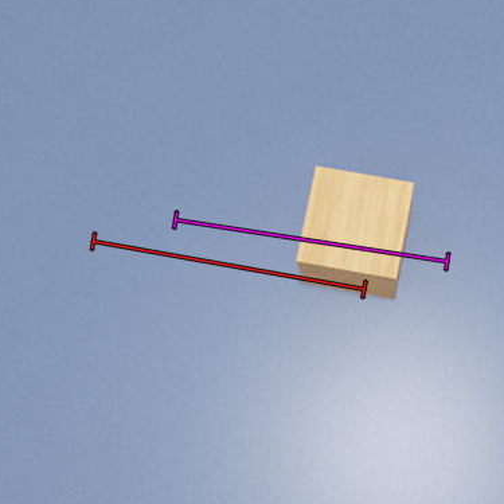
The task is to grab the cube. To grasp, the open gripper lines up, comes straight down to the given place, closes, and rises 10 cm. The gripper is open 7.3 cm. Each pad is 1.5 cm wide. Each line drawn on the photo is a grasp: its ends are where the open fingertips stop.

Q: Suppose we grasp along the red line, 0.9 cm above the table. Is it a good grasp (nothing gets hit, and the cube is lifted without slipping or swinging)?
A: No
